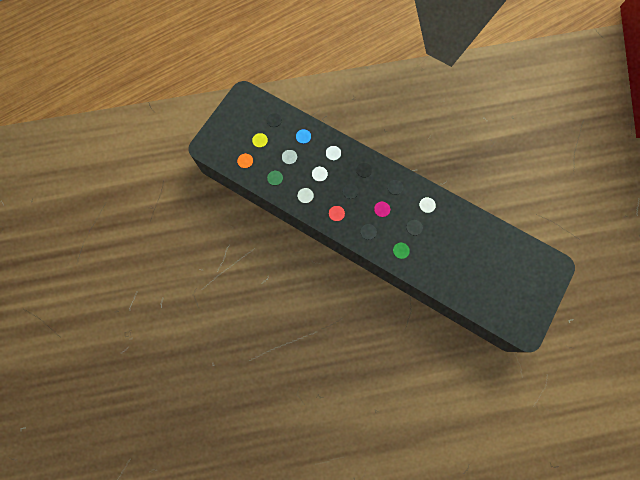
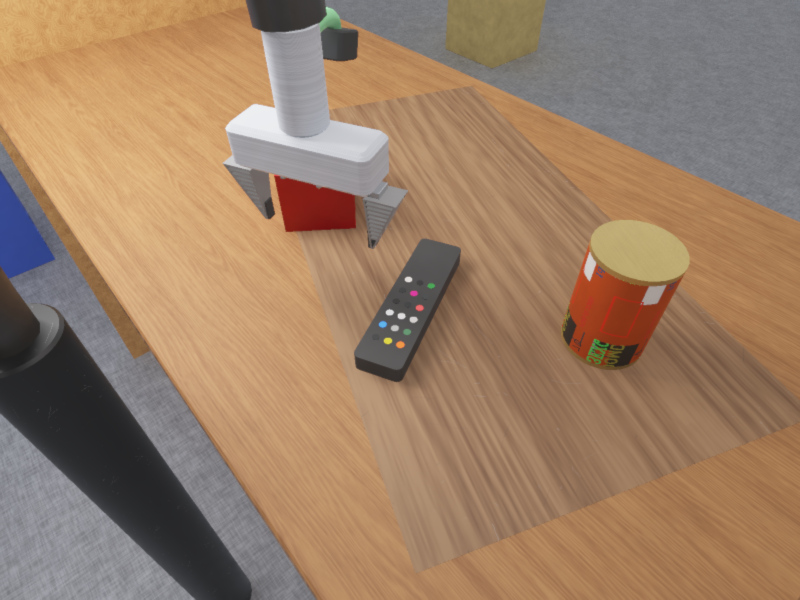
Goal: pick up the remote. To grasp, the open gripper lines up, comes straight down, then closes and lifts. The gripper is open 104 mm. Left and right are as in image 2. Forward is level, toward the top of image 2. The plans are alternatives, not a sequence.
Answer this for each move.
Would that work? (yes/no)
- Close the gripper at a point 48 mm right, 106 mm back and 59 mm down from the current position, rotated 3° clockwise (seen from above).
yes
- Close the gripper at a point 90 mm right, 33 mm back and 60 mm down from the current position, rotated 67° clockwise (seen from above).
no
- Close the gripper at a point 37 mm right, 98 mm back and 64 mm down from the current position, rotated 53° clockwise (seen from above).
no
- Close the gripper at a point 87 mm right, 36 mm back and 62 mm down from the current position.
yes
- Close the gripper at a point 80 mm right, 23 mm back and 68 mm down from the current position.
yes
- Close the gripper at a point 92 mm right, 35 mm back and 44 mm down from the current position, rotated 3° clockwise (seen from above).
no
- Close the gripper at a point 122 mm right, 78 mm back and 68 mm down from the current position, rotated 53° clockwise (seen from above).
no
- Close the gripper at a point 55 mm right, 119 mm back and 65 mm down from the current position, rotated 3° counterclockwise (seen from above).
no
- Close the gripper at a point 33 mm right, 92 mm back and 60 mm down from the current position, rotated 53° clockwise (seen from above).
no
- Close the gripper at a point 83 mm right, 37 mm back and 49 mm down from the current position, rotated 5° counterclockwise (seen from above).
no
